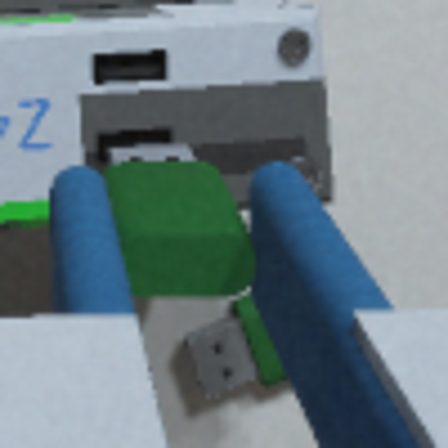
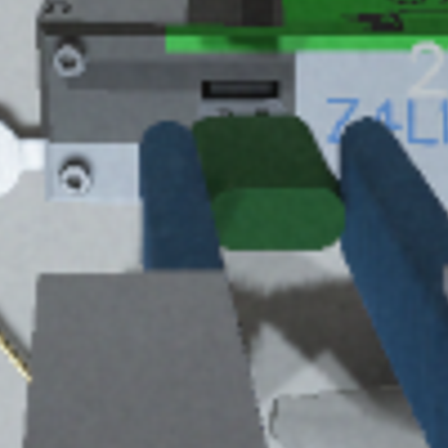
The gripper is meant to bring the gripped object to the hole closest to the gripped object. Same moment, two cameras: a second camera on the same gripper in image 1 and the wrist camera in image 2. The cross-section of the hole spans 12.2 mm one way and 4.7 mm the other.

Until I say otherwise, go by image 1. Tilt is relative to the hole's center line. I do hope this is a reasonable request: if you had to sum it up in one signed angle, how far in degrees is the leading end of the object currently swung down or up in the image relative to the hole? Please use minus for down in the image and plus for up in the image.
+7.7°

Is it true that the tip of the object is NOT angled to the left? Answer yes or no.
yes

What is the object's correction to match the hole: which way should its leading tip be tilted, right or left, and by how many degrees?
Left, 6.3 degrees

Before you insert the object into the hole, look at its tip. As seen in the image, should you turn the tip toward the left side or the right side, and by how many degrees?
The left side, 6.3 degrees
